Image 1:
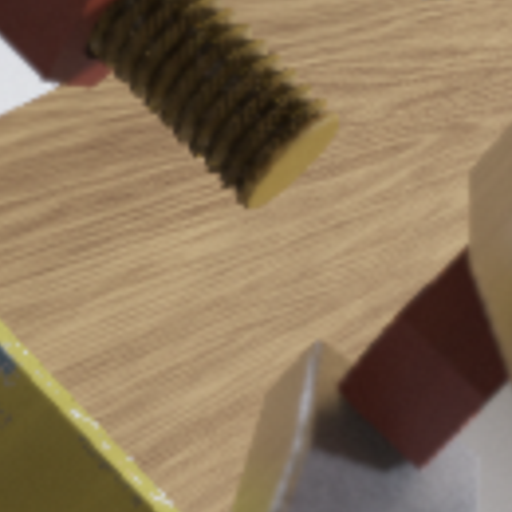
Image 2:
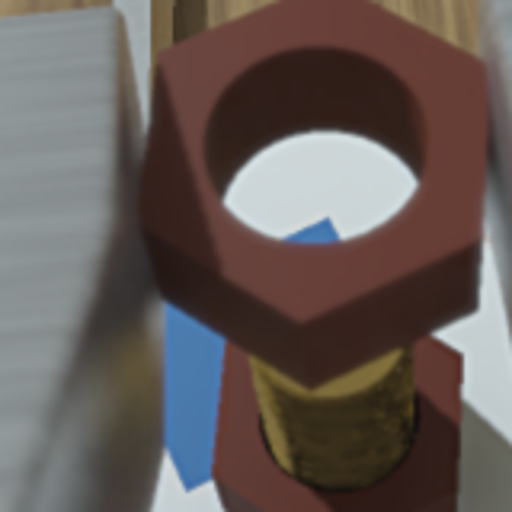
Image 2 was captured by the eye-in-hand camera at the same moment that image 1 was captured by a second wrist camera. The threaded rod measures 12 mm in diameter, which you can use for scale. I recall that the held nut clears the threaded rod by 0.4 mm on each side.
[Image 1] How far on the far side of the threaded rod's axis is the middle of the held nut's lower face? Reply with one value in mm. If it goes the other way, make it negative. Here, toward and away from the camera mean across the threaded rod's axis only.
+0.2

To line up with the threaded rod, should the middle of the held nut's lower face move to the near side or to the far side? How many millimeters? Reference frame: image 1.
Near side, 0.2 mm

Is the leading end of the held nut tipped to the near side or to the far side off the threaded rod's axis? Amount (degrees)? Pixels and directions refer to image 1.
Near side, 2°

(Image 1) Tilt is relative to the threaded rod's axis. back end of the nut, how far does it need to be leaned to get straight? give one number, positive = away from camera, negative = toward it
-2°
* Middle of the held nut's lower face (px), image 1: [423, 299]
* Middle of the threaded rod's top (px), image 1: [294, 164]
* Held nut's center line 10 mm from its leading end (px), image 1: [505, 380]
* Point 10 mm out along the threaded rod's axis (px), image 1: [373, 244]
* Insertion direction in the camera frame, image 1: [-0.70, -0.70, 0.14]
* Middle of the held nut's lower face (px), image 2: [323, 223]
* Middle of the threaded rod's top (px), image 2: [329, 321]
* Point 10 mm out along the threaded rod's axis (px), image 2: [322, 265]
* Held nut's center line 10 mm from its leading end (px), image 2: [315, 143]
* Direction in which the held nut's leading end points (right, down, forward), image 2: [0.05, 0.49, 0.87]
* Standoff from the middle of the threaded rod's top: 16.4 mm
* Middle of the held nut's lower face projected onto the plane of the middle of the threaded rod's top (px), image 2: [333, 320]
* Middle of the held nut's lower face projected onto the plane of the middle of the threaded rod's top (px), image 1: [292, 167]
